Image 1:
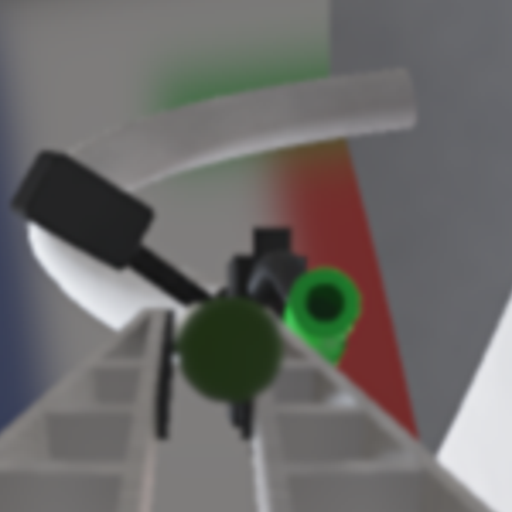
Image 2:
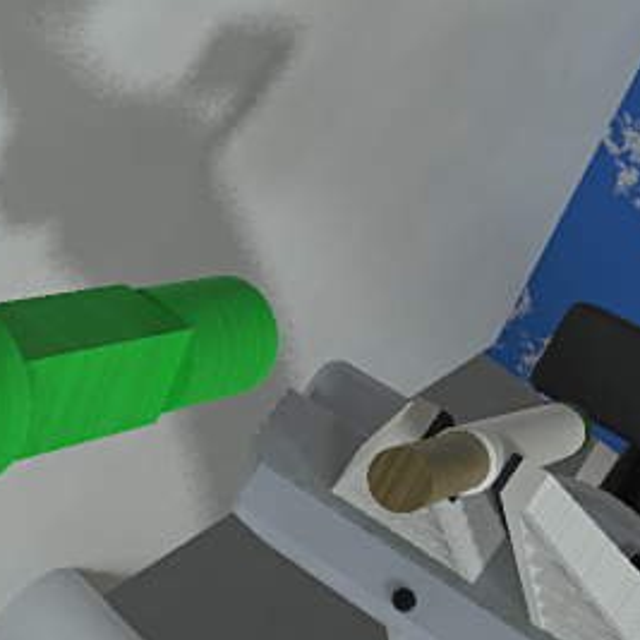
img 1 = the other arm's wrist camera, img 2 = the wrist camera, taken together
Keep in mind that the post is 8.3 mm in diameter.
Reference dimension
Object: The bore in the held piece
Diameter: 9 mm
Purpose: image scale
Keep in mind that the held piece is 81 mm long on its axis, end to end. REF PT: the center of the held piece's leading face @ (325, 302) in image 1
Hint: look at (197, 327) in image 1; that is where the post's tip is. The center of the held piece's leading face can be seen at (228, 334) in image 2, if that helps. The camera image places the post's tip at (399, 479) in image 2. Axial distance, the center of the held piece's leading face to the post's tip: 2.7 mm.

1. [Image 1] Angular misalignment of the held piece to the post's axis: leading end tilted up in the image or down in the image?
Up

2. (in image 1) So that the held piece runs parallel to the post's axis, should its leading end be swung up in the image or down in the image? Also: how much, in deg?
Down, 10.8°

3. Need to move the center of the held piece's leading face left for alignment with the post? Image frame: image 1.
Yes

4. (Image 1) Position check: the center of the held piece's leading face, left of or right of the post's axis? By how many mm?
Right, 27.8 mm

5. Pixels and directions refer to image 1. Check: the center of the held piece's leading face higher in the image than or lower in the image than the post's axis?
Higher

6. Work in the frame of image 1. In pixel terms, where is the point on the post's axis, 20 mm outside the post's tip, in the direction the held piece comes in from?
(195, 325)

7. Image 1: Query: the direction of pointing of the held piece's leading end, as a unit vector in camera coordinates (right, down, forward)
[-0.07, -0.23, -0.97]

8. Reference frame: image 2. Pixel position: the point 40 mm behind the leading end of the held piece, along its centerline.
(24, 377)

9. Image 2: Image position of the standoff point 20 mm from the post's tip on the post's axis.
(345, 496)

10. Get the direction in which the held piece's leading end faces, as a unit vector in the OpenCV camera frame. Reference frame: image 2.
[0.68, -0.10, 0.72]

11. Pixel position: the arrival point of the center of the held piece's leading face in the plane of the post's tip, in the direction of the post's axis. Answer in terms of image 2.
(236, 334)

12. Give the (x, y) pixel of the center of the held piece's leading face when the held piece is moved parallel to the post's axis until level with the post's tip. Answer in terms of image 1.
(327, 302)
